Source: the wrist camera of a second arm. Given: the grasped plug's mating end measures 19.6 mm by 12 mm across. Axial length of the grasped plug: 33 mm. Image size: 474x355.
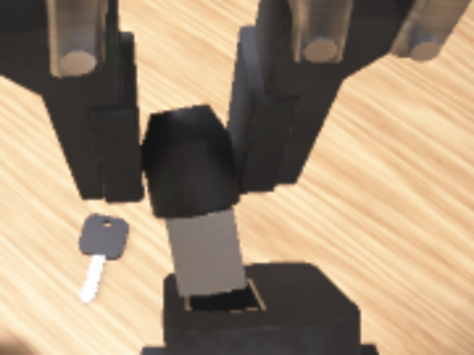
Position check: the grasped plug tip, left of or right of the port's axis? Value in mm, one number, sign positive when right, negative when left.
-2.0
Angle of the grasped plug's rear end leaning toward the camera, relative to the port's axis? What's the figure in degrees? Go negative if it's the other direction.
1
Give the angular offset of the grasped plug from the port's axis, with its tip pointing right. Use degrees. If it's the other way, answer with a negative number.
6
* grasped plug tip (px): x=210, y=281
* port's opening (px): x=221, y=296
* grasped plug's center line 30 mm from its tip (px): x=181, y=124
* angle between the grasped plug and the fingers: 55 degrees
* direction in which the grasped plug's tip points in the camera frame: [0.16, 0.96, 0.24]
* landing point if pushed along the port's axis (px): x=211, y=295
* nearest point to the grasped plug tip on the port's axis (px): x=220, y=282
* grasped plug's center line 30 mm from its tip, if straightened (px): x=200, y=122
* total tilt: 7 degrees
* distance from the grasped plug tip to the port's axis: 2.4 mm
